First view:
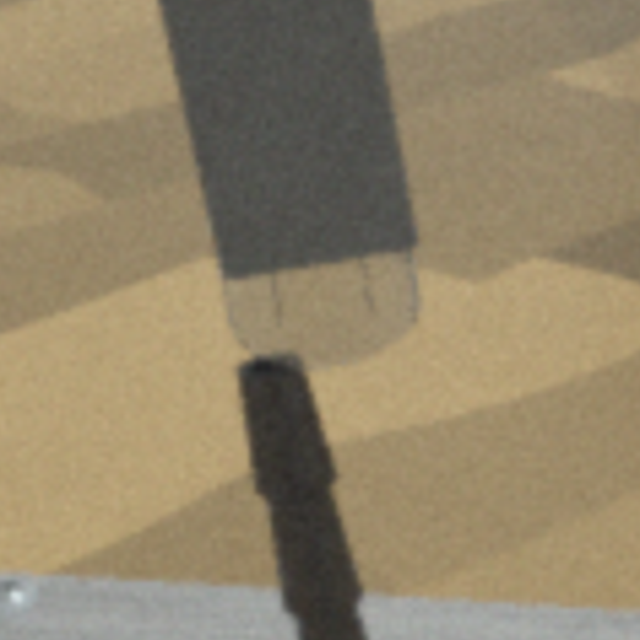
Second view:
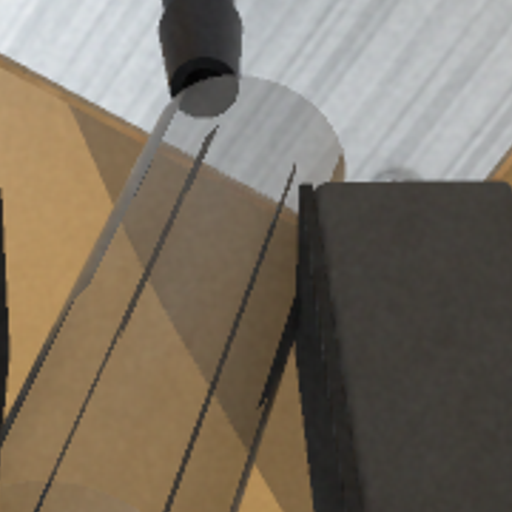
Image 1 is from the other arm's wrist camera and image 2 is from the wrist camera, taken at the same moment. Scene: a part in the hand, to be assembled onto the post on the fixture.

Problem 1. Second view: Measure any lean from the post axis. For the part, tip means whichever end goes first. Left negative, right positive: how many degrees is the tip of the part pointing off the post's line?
14.8°
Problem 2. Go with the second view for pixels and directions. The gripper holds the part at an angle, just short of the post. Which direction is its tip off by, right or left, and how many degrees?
Right, 14.8 degrees
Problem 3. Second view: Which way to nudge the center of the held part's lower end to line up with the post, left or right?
left
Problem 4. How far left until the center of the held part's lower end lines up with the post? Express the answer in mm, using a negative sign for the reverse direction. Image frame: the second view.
+2.0
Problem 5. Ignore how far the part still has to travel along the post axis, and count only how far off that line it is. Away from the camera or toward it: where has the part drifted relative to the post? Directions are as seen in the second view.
Away from it
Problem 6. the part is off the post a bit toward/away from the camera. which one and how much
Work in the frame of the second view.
away, 3.8 mm
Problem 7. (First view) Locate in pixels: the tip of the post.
(269, 365)
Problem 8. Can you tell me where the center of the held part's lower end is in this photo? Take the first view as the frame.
(325, 315)
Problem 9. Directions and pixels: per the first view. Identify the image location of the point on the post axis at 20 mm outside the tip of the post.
(186, 4)
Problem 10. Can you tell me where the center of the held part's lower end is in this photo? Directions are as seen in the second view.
(248, 160)
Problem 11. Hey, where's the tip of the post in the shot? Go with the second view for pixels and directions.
(204, 87)
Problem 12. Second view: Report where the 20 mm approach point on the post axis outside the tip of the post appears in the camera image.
(217, 295)
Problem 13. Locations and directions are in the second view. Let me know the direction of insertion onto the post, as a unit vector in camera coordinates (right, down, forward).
[-0.02, -0.47, 0.88]
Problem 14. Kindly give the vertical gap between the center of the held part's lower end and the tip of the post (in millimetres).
1.4
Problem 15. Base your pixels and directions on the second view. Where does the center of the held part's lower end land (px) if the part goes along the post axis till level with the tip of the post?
(247, 147)
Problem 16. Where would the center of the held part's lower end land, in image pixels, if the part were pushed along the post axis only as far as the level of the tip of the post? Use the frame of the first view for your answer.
(331, 339)
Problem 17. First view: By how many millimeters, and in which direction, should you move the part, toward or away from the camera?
2.3 mm toward the camera
